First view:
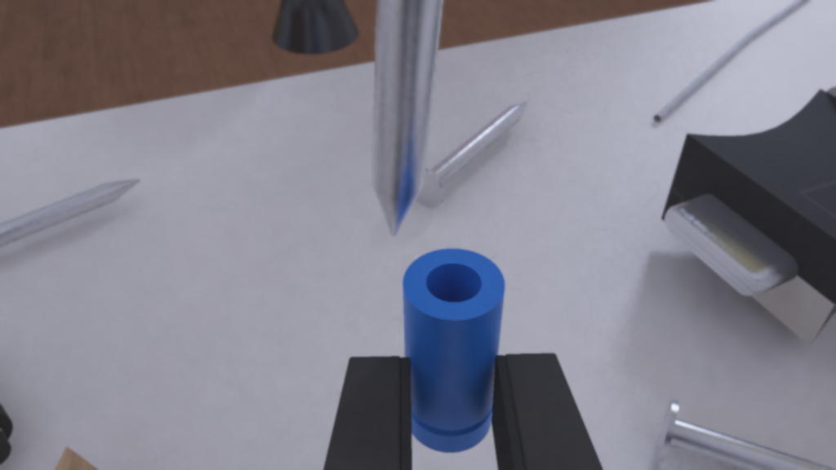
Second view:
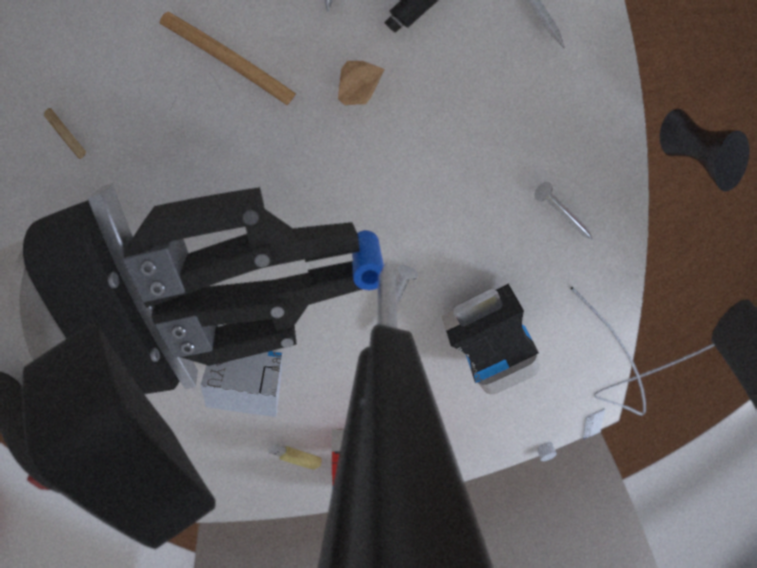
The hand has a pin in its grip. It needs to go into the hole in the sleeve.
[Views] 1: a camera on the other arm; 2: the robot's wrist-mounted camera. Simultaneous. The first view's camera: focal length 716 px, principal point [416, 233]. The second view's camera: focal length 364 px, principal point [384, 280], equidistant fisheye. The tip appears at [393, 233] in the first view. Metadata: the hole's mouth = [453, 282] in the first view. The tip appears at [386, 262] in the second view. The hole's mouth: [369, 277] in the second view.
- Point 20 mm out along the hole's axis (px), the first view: [459, 111]
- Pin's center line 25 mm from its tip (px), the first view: [408, 22]
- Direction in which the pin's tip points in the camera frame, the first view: [-0.07, 0.68, 0.73]
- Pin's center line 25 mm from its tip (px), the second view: [387, 322]
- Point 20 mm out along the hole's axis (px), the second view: [375, 318]
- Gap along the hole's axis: 1.9 mm
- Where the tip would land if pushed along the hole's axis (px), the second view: [386, 259]
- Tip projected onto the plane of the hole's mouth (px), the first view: [394, 247]
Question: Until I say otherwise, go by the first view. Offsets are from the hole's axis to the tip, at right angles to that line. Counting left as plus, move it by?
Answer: -6.2 mm
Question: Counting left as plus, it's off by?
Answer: 6.2 mm
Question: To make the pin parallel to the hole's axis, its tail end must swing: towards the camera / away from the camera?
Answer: Away
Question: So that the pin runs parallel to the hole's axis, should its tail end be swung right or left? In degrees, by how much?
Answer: Left, 4°
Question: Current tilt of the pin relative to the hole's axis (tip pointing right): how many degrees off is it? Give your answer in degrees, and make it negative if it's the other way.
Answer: -4
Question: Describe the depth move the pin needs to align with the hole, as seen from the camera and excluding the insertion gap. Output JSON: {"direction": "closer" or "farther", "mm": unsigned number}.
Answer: {"direction": "closer", "mm": 5.4}
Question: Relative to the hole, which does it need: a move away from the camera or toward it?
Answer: toward
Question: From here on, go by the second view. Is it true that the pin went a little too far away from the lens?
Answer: No
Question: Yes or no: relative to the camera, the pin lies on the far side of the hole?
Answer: No
